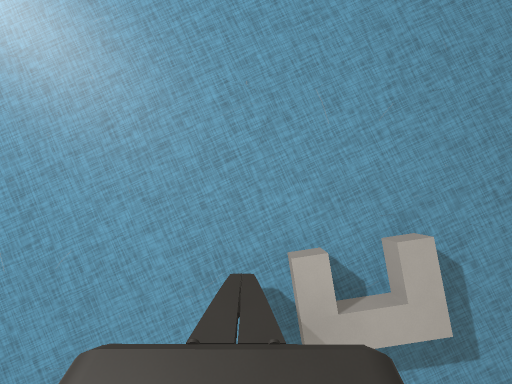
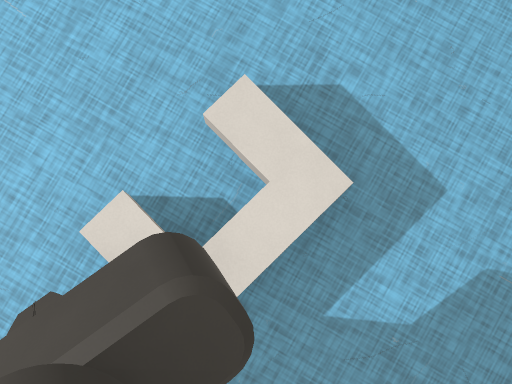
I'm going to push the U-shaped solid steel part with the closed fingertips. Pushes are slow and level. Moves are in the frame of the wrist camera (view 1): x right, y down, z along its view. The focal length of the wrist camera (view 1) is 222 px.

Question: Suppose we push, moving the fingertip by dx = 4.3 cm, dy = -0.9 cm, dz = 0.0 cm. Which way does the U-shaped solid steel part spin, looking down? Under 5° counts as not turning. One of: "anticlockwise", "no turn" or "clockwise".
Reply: clockwise
